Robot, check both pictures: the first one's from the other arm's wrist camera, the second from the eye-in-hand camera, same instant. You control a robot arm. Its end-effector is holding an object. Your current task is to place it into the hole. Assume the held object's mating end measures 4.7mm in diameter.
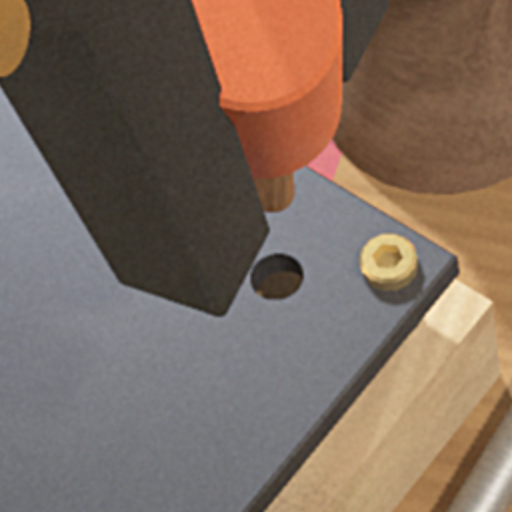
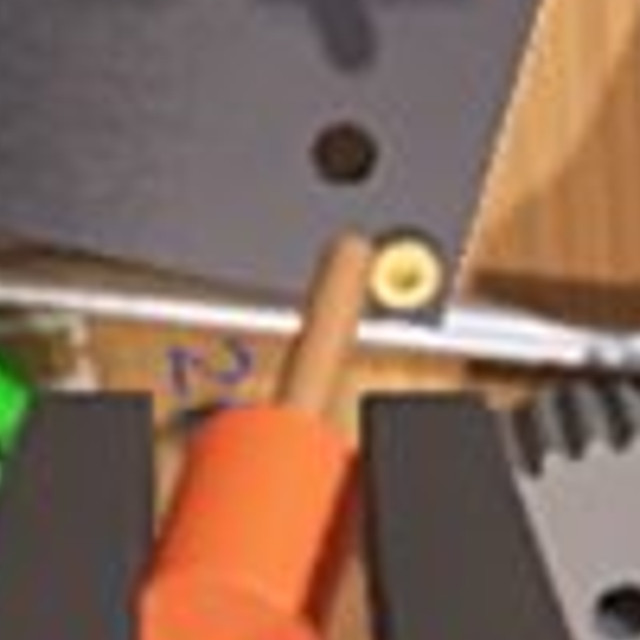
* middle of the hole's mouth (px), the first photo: (276, 276)
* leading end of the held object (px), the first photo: (272, 190)
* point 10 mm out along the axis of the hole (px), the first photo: (260, 226)
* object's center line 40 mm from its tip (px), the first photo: (251, 42)
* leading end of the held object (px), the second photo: (350, 260)
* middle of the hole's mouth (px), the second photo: (344, 155)
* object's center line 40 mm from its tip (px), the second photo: (238, 592)
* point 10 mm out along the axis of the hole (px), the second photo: (348, 192)
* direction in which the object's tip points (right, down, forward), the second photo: [0.23, -0.68, 0.70]
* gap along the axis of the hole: 18 mm
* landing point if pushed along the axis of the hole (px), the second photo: (342, 187)
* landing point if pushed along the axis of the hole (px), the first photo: (301, 285)

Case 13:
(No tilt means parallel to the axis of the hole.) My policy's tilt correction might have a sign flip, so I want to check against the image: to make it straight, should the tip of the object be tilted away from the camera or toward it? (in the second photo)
The tip should be tilted away from the camera.

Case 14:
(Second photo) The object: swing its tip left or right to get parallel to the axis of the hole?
left

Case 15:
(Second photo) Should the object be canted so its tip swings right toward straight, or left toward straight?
Left

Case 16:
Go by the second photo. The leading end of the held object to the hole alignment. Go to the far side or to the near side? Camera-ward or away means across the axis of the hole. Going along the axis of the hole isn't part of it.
near side

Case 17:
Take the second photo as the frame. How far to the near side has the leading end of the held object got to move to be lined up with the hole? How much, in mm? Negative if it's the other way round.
+3

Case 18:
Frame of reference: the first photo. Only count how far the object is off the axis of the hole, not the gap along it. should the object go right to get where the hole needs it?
no
